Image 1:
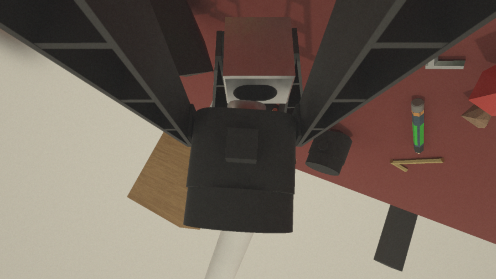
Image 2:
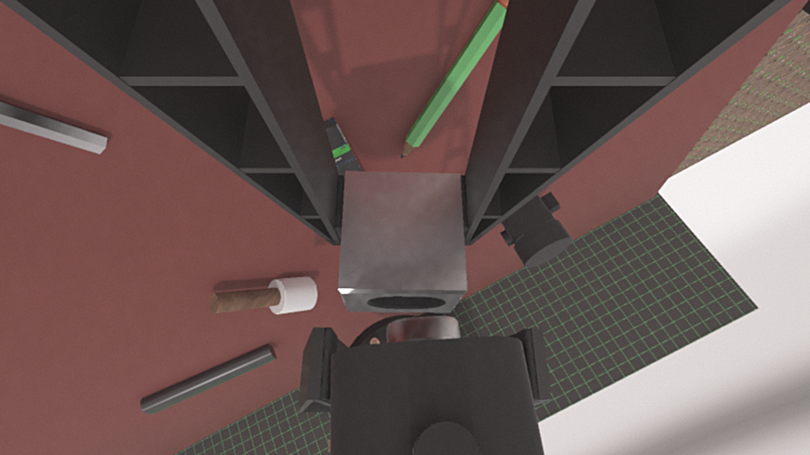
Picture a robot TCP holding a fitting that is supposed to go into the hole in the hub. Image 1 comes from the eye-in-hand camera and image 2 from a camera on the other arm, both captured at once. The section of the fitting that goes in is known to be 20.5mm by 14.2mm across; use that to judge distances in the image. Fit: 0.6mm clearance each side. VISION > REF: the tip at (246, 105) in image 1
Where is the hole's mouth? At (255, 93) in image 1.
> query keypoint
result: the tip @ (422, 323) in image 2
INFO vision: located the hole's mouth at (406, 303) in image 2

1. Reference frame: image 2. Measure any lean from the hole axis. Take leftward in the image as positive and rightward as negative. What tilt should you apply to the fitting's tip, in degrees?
-4°
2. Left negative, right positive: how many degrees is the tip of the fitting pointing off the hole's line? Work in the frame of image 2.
-4°
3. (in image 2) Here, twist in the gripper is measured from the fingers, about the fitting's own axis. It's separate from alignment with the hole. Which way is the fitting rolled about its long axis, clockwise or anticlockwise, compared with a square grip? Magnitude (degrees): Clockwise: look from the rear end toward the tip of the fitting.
0°
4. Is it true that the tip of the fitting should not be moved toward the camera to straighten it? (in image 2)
No
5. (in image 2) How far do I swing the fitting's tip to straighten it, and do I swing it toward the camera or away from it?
5°, toward the camera
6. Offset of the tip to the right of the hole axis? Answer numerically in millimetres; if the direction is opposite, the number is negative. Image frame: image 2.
4.5
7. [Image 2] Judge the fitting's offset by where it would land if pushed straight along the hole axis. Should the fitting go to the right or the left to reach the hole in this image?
The left
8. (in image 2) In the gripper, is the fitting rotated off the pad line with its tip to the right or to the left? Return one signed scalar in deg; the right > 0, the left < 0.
-4
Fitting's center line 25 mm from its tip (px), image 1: (243, 152)
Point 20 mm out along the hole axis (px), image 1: (255, 128)
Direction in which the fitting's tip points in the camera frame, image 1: [0.07, -0.97, 0.25]
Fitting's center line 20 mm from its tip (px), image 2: (429, 399)
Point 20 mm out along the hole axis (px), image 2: (406, 375)
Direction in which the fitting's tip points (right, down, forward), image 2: [-0.08, -0.88, 0.47]
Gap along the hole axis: 6.2 mm
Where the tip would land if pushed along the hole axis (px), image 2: (421, 301)
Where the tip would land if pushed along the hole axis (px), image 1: (246, 95)
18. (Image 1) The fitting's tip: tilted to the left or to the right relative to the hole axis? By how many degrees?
Right, 4°
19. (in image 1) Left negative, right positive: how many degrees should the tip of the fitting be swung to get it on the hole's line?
-4°
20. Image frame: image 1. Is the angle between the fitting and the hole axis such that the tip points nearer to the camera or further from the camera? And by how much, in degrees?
Nearer, 5°
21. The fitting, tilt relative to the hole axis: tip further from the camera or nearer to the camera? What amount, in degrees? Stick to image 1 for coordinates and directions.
Nearer, 5°
